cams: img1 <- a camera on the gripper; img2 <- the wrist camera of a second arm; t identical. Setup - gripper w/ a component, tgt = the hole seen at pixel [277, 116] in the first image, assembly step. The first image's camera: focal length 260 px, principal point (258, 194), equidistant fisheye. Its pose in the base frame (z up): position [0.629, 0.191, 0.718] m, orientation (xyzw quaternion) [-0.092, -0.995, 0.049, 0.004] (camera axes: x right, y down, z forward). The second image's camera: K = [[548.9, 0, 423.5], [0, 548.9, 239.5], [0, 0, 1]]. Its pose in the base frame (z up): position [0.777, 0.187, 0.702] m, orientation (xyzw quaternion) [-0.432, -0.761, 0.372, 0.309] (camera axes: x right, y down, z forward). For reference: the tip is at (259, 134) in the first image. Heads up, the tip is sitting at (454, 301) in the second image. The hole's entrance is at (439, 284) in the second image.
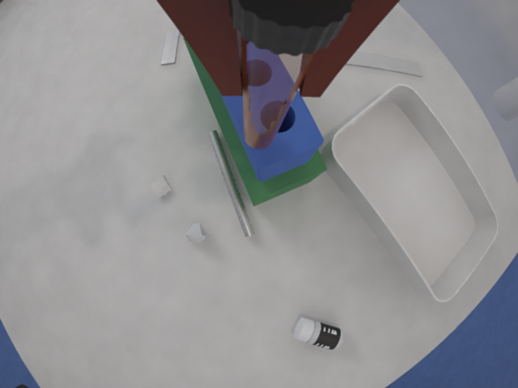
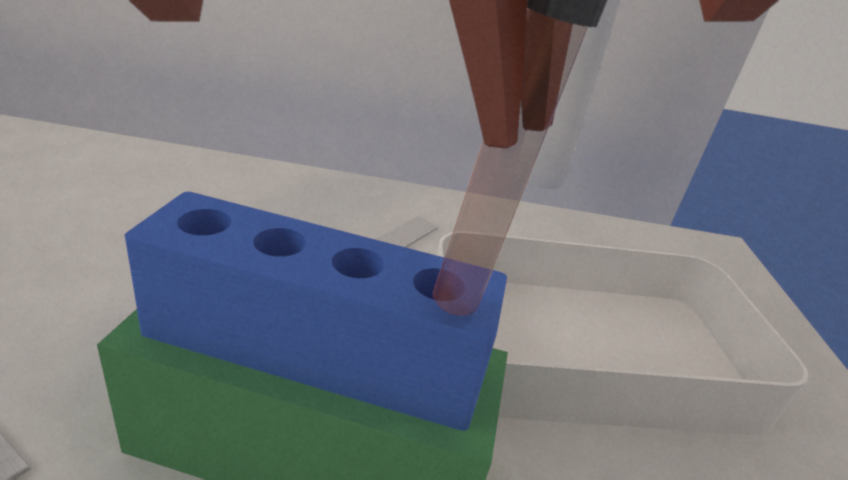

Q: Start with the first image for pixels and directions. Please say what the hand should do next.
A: Tilt the component's tail end 3 deg left and 4 deg away from the camera, pivoting on its tip. Shift the component 0.98 cm right and 1.51 cm away from the camera. Then push it straight in.
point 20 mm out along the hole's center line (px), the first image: (280, 102)
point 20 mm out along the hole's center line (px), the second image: (447, 242)
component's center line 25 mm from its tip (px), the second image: (474, 246)
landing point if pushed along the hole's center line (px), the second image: (452, 313)
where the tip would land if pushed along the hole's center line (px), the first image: (259, 137)
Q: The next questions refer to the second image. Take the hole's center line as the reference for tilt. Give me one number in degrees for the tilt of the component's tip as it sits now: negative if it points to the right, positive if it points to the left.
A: +5°
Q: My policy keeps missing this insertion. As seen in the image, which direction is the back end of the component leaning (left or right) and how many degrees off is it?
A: Right, 5 degrees
